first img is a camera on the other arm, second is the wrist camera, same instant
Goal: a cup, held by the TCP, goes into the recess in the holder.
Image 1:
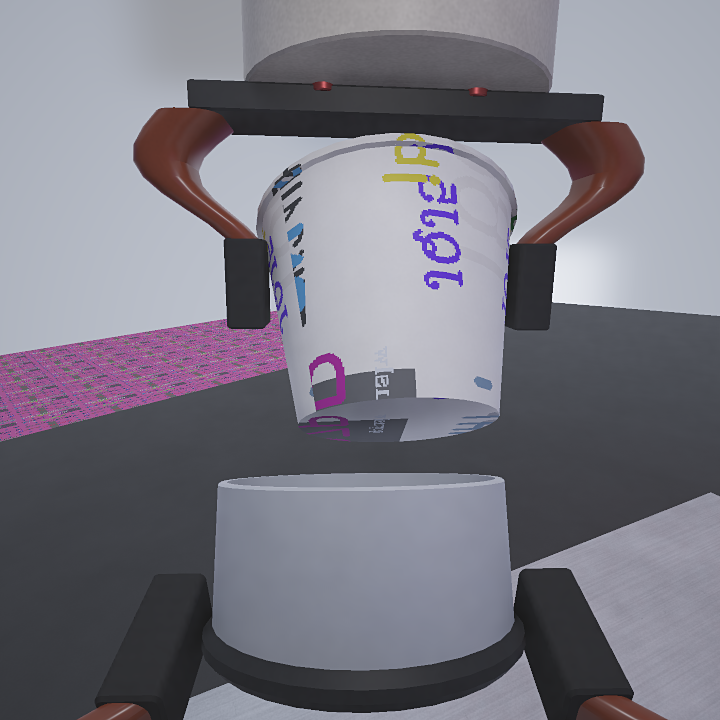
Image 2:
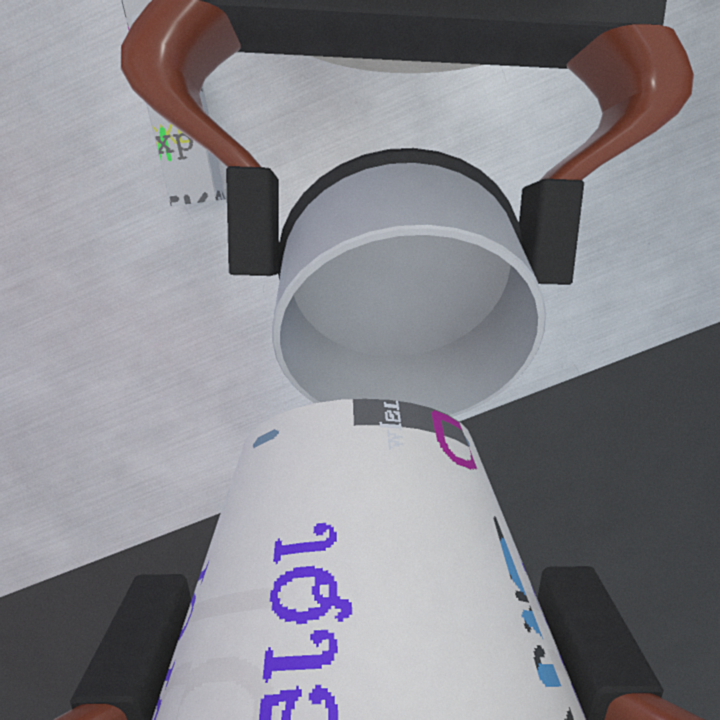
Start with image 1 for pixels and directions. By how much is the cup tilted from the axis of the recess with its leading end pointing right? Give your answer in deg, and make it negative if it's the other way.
2

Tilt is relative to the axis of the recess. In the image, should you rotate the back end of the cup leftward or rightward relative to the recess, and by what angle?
Rightward, 2°

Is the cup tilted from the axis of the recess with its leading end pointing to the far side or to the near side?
Near side

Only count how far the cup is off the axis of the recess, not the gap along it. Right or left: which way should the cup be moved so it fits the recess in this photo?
left

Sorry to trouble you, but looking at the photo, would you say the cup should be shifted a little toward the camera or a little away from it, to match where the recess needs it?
toward

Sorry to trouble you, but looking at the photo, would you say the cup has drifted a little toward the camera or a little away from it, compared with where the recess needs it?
away
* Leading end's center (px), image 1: [397, 424]
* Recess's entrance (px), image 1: [361, 478]
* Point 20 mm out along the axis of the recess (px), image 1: [359, 375]
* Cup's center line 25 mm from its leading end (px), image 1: [391, 328]
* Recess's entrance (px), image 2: [407, 346]
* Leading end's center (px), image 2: [358, 455]
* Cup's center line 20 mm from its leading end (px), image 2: [361, 556]
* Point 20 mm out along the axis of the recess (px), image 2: [418, 430]
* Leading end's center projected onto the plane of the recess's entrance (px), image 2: [357, 412]
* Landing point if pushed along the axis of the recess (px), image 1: [399, 473]

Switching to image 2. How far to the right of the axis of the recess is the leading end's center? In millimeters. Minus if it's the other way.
-11

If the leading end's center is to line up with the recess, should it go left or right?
Right
